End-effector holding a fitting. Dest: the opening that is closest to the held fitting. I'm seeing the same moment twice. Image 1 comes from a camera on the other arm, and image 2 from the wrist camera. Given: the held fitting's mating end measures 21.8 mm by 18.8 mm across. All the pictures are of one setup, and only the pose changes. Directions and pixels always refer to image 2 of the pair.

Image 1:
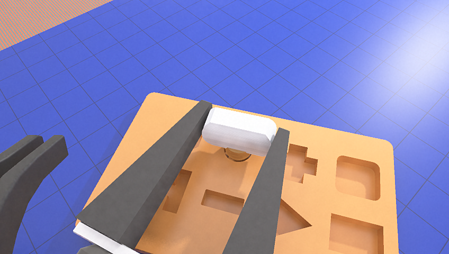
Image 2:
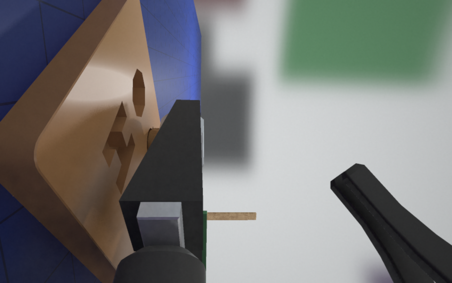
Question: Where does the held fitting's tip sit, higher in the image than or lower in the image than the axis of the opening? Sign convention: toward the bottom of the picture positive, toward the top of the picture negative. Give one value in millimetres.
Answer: 0

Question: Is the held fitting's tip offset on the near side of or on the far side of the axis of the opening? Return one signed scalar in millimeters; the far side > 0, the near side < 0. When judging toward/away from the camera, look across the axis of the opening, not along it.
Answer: 0

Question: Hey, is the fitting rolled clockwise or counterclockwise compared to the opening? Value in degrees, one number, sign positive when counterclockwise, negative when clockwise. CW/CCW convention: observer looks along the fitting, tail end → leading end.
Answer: 0

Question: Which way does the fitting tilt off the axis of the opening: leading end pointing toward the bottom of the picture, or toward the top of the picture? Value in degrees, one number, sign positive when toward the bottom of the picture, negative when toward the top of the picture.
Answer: 0

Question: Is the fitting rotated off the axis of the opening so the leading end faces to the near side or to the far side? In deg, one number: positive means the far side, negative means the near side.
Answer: 0

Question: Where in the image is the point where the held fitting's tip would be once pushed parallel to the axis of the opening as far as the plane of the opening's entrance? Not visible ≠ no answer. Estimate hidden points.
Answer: (150, 143)

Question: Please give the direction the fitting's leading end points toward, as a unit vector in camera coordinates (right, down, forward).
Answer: [-1.00, -0.02, -0.07]

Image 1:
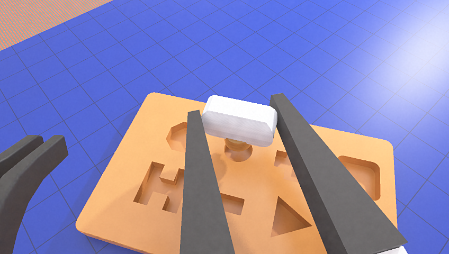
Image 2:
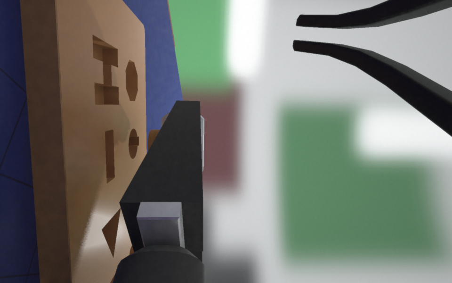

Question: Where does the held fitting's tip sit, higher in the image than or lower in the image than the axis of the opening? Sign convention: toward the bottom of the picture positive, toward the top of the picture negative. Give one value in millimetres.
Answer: 0

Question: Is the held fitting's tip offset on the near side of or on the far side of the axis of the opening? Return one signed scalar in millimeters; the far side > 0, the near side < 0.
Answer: 0

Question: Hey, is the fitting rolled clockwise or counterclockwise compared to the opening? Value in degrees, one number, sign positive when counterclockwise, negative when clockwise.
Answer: 0

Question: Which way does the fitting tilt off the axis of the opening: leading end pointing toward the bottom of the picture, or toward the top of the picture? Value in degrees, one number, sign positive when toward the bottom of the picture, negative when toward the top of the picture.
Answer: 0

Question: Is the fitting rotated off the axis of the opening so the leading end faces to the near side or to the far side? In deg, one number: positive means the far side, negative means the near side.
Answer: 0

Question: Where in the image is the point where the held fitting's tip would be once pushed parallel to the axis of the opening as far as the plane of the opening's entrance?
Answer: (133, 143)

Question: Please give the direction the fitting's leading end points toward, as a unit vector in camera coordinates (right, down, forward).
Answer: [-1.00, -0.02, -0.06]

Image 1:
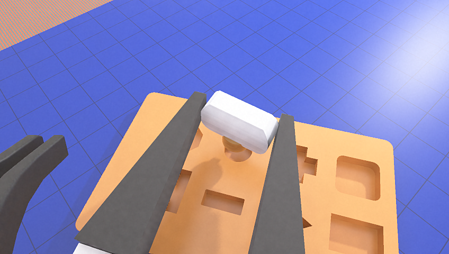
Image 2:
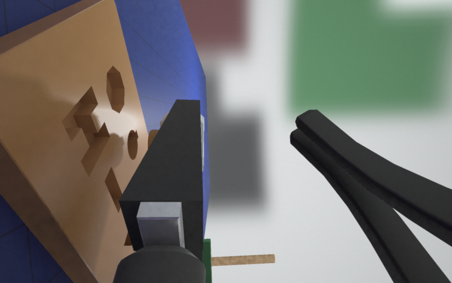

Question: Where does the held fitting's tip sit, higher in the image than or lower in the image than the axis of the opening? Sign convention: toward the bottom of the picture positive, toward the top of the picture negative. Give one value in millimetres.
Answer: -1

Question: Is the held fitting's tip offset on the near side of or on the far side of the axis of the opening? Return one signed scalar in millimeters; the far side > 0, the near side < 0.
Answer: -2

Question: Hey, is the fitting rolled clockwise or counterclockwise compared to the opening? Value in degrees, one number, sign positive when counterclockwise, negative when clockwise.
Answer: -14

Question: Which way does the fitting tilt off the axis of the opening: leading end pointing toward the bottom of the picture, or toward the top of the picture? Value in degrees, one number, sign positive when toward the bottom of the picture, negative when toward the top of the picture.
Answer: -3

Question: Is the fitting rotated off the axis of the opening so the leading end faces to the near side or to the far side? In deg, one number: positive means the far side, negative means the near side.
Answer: -3

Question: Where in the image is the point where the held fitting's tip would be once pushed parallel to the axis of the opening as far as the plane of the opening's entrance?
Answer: (131, 144)

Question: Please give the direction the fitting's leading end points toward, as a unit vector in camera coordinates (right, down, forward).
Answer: [-1.00, -0.02, -0.07]

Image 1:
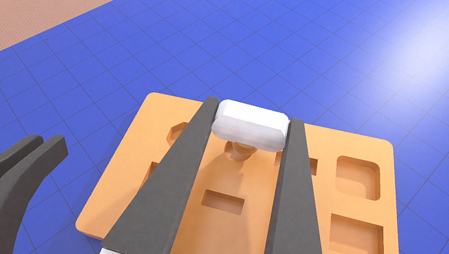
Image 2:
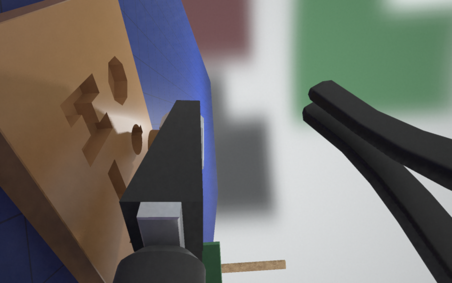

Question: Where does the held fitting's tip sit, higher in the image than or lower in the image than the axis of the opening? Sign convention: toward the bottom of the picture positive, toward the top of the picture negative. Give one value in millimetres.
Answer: 3

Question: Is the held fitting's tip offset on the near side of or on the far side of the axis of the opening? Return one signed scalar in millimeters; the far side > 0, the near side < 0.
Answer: 4

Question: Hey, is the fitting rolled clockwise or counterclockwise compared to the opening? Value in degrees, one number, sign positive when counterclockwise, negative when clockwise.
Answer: 1

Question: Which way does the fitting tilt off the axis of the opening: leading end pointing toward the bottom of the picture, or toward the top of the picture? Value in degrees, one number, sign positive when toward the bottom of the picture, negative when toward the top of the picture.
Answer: -5

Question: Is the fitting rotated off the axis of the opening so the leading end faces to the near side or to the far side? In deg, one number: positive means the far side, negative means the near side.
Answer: -4

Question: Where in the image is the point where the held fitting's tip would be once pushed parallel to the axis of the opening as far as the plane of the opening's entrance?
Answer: (139, 144)

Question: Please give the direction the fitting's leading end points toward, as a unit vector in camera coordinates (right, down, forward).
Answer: [-1.00, -0.02, -0.07]

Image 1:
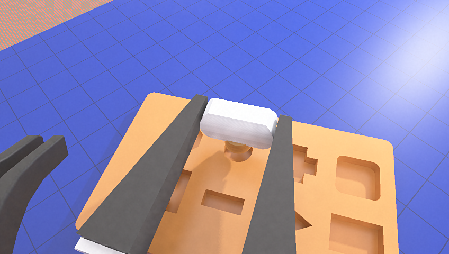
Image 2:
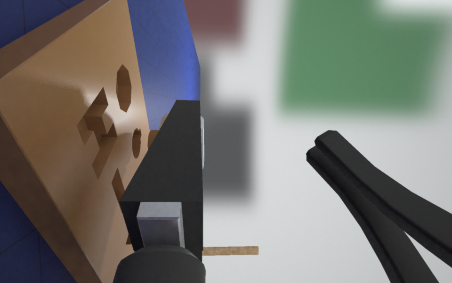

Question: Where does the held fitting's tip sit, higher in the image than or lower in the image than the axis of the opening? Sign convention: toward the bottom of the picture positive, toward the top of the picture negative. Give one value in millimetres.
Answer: 0

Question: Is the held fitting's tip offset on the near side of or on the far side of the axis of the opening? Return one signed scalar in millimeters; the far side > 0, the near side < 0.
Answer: 0

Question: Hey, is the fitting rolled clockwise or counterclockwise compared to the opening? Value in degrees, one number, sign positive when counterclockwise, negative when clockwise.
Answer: 0

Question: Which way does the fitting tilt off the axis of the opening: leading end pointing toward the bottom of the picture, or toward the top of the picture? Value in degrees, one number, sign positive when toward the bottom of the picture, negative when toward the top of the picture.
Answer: 0

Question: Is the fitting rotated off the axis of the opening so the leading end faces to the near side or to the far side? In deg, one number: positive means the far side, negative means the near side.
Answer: 0

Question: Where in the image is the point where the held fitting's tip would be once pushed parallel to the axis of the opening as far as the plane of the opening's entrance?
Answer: (136, 143)

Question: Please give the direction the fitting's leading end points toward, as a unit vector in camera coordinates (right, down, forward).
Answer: [-1.00, -0.01, -0.06]

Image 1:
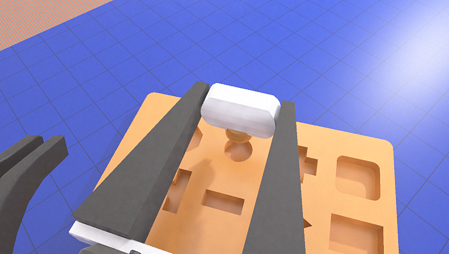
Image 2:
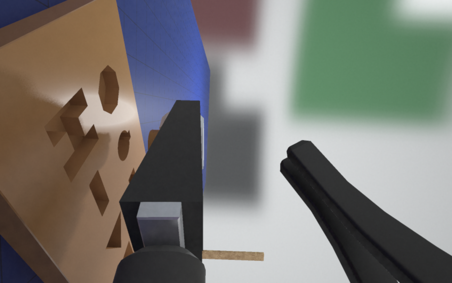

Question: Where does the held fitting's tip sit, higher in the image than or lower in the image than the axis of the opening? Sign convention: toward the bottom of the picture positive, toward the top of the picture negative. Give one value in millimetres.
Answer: -2

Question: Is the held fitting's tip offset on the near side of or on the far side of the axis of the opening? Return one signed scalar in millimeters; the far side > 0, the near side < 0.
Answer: 2

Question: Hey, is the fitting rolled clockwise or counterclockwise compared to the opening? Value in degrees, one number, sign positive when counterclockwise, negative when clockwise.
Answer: -2

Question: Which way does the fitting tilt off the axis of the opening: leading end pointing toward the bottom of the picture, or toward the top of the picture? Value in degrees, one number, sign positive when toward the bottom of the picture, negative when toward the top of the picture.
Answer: 2

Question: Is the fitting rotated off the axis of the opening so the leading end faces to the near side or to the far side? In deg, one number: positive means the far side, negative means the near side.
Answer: -2

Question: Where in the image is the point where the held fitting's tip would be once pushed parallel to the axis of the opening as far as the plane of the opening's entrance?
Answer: (125, 142)

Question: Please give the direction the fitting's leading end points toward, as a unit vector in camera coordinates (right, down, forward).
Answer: [-1.00, -0.02, -0.07]
